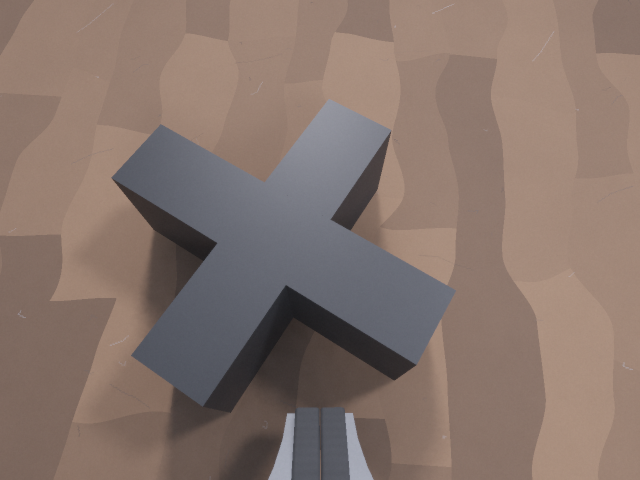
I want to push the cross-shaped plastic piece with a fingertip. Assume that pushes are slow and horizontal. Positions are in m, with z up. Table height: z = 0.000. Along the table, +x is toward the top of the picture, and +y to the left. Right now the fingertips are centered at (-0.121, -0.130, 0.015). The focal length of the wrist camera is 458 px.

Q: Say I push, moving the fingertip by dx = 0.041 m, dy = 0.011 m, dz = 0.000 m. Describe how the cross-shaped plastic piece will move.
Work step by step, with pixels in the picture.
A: The push goes from (320, 423) to (283, 275).
In the picture, it goes mostly up.
The center of mass is at (280, 255).
The push's line passes through the center of mass.
Pushing up, through the center of mass, slides it with almost no turn.
Answer: It slides along with almost no turn.
